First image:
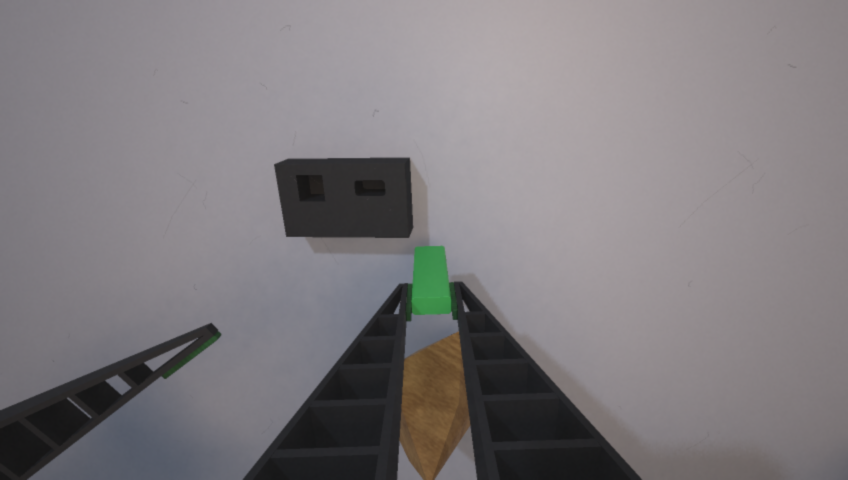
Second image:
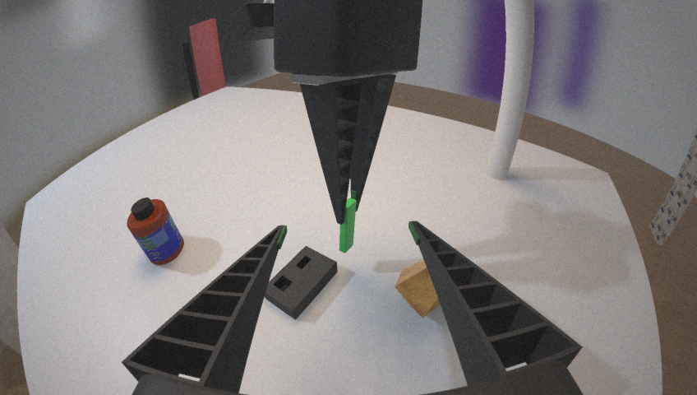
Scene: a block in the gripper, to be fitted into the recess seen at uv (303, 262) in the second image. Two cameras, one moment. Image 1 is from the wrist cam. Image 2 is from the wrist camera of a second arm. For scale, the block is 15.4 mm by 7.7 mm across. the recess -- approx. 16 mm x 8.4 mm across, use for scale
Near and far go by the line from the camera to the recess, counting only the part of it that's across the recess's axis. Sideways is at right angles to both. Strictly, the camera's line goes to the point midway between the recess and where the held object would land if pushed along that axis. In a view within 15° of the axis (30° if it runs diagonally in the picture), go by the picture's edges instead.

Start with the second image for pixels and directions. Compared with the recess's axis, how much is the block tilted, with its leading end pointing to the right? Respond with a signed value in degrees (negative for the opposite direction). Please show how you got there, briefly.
Leading end at (346, 247)
50 mm back along its center line: (348, 205)
If it were straight, that would be at (344, 208)
The difference has a component of 4.5 px to the right
At about 1.15 px/mm, that's 4.5 / 1.15 = 3.9 mm
Its rear end leans asin(3.9 / 50) = 4° that way, so its leading end points to the left
=> -4
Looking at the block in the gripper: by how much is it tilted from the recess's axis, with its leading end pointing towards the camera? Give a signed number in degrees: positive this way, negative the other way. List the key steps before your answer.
Leading end at (346, 247)
50 mm back along its center line: (348, 205)
If it were straight, that would be at (344, 208)
The difference has a component of 3.0 px further from the camera
At about 0.75 px/mm, that's 3.0 / 0.75 = 4.0 mm
Its rear end leans asin(4.0 / 50) = 5° that way, so its leading end points nearer to the camera
=> 5
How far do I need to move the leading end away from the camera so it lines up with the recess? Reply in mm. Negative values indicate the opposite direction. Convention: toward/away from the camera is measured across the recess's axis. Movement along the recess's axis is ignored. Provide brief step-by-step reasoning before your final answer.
The second image: leading end at (346, 247), recess at (303, 262)
The first image: leading end at (429, 253), recess at (369, 188)
Let g be the gap along the axis, d the offset away from the second image's camera, and s the offset to the right in the second image
s ≈ 44.0 mm
In the second image it looks 4.9 mm out along the axis: 0.64 g + 0.77 d - 0.1 s = 4.9
In the first image it looks 1.9 mm out along the axis: 0.34 g - 0.94 d = 1.9
Solving: g = 11.8 mm, d = 2.3 mm
=> -2.3
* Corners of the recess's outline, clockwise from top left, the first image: (353, 180), (384, 180), (385, 196), (355, 196)
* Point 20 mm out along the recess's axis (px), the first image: (359, 198)
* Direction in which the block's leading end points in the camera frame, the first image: [-0.02, -0.36, 0.93]
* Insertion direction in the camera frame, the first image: [0.09, -0.36, 0.93]
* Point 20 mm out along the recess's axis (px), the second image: (300, 249)
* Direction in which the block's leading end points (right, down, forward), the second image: [-0.04, 0.84, 0.54]
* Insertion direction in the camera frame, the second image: [0.02, 0.79, 0.61]
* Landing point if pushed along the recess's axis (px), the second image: (346, 255)
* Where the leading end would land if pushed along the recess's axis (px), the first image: (432, 244)
